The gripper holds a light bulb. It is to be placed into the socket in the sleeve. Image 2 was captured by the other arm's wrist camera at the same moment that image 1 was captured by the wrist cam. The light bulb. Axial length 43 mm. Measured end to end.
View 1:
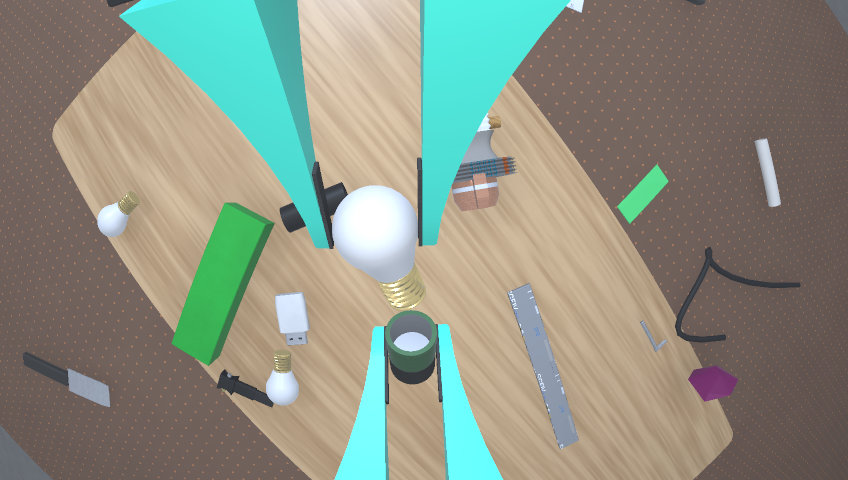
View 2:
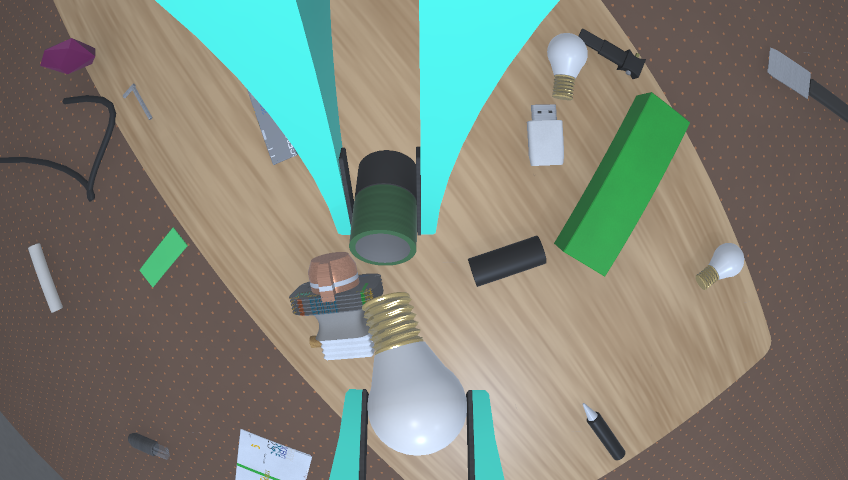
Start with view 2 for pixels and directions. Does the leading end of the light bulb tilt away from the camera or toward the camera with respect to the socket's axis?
toward

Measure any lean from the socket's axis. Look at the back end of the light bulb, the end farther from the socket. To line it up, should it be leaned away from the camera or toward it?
Toward it

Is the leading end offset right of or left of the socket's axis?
right

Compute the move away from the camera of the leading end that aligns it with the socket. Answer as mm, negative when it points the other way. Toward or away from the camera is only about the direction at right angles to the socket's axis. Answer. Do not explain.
-7.8

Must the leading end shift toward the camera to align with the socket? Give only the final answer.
yes
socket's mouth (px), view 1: (410, 332)
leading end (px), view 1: (407, 296)
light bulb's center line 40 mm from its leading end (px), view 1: (362, 202)
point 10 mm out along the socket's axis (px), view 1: (410, 318)
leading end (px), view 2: (385, 300)
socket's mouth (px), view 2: (382, 248)
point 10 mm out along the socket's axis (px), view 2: (380, 281)
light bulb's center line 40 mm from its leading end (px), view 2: (428, 442)
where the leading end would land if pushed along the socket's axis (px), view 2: (387, 263)
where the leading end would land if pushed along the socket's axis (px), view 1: (408, 313)

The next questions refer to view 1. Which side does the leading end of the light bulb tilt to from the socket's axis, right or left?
right
